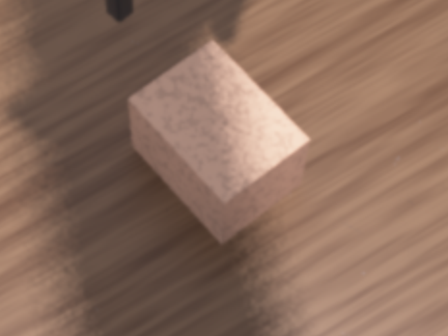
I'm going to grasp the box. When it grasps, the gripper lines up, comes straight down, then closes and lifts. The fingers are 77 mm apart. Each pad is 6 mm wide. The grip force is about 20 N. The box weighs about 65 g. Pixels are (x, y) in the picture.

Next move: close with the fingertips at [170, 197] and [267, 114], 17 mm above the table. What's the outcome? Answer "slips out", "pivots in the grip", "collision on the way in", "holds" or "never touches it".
holds
